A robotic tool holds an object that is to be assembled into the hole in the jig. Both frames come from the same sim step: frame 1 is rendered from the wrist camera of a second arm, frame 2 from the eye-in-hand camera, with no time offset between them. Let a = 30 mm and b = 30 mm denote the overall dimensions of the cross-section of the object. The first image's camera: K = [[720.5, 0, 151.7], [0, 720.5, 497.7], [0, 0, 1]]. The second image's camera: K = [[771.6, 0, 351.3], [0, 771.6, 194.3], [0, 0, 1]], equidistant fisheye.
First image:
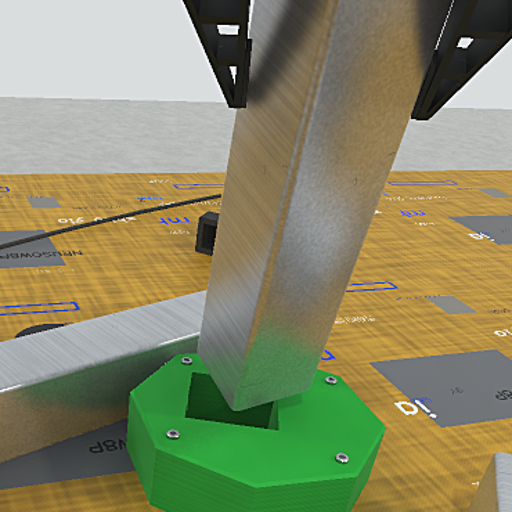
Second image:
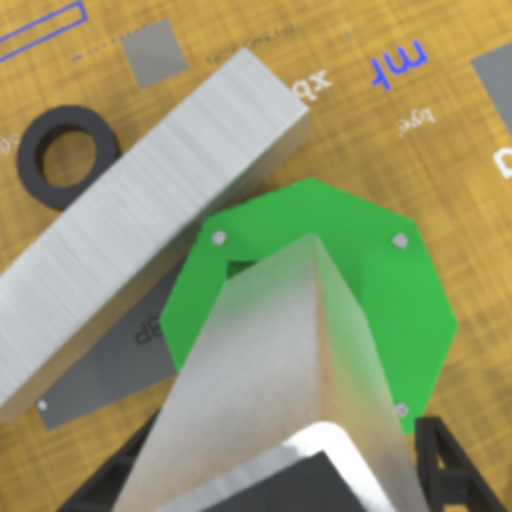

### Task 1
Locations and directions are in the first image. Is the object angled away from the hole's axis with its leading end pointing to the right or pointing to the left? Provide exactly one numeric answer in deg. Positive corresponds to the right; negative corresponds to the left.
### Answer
-2
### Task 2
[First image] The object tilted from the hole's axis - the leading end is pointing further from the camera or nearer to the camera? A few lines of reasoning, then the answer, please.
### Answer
If it were straight, the object would be seen about 62° from end-on
It's seen about 45° from end-on
Its top leans 62 - 45 = 17° nearer to the camera, so its leading end points further from the camera
Answer: Further
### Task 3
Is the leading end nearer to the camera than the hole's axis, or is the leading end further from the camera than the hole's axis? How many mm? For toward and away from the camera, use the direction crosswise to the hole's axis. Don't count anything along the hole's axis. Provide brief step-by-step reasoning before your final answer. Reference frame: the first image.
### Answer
Leading end at (253,368), hole at (233,399)
Gap along the axis ≈ 11.6 mm
Pushed straight in, it lands at (247,398)
Its miss has a component of 3.9 px further from the camera
Scale that way ≈ 1.46 px/mm
Offset = 3.9 / 1.46 = 2.7 mm
Answer: Further, 2.7 mm
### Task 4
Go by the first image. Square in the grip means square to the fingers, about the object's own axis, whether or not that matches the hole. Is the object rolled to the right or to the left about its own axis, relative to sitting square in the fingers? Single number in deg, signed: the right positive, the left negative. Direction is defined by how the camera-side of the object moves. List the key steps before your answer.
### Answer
Across its leading end, its midline runs from (213,379) to (291,358)
Square in the fingers, that would run from (209,362) to (296,375)
So it's rolled about 31° to the right
Answer: 31
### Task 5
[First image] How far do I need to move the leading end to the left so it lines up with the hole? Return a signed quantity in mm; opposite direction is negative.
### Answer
4.7
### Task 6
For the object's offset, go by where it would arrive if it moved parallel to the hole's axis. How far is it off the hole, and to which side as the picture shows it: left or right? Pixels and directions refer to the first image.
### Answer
4.7 mm to the right
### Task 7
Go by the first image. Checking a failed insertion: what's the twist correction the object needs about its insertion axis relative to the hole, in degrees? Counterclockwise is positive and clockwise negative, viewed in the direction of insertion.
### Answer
-31°
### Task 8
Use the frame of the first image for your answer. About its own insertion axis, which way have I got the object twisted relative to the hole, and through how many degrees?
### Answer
Counterclockwise, through 31 degrees.
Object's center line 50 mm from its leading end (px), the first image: (285,245)
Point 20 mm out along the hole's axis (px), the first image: (242,347)
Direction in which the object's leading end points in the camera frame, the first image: [-0.06, 0.54, 0.84]
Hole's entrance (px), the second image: (279,314)
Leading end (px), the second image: (295,303)
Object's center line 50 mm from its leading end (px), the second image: (292,355)
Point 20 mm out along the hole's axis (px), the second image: (275,308)
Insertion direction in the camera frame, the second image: [-0.04, 0.22, 0.97]
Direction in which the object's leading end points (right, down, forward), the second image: [-0.06, -0.09, 0.99]
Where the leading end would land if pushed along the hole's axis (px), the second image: (296,306)
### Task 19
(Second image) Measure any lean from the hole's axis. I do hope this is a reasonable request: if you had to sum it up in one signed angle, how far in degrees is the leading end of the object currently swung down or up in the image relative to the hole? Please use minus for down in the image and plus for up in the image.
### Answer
+18°
